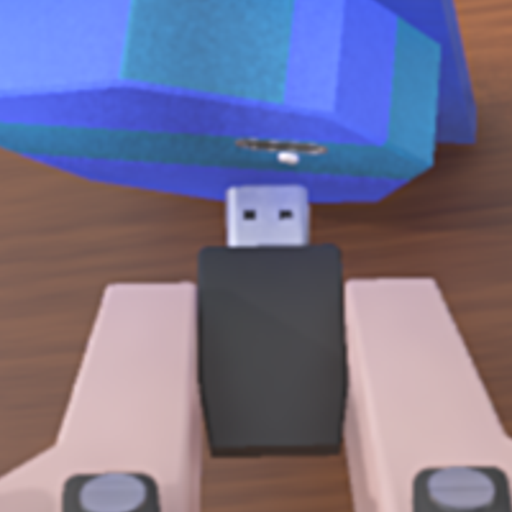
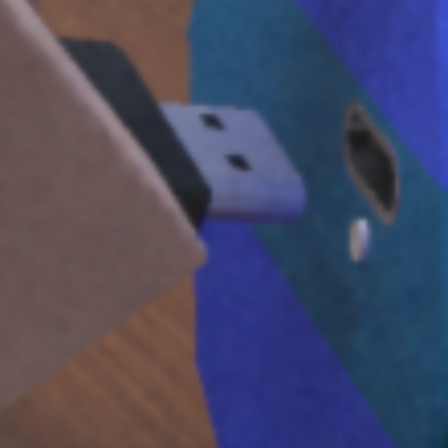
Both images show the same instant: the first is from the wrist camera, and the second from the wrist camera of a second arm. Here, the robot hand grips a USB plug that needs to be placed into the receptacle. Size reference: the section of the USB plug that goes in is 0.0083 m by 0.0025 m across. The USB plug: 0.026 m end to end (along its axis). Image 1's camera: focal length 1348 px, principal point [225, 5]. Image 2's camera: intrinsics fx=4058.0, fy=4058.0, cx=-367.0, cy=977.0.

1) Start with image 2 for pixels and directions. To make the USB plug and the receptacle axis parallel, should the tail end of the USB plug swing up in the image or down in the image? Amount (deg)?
Down, 6°

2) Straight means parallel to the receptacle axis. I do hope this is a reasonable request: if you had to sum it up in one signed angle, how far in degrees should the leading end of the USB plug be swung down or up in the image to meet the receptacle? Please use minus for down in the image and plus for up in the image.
+6°

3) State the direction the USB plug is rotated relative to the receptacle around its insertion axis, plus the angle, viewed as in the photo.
clockwise, 12°

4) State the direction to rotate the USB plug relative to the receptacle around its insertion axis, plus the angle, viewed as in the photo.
counterclockwise, 12°

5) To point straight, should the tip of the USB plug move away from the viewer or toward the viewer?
toward

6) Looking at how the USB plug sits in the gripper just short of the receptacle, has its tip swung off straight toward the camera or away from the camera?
Its tip has swung 14° away from the camera.

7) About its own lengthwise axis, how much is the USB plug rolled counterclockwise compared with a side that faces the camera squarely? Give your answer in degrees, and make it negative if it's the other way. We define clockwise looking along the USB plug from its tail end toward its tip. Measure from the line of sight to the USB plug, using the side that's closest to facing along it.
-31

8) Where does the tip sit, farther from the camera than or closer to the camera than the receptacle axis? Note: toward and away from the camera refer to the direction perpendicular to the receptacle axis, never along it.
Farther

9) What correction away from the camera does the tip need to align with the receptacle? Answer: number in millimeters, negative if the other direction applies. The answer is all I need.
-1.2

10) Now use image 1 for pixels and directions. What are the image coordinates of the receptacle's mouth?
[281, 146]

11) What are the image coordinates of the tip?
[266, 189]

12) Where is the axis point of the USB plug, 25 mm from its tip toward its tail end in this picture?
[275, 436]

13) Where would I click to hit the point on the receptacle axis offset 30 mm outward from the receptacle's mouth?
[248, 448]

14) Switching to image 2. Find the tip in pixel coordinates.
[275, 167]

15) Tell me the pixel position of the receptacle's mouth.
[371, 162]

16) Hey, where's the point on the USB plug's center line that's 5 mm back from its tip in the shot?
[187, 161]

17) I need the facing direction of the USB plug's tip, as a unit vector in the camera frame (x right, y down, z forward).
[0.94, -0.01, 0.35]

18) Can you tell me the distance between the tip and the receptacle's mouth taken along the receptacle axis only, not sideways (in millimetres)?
4.6 mm

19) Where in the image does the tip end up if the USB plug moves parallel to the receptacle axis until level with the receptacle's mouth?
[364, 163]

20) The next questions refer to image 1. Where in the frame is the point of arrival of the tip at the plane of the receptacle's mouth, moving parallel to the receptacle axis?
[271, 146]
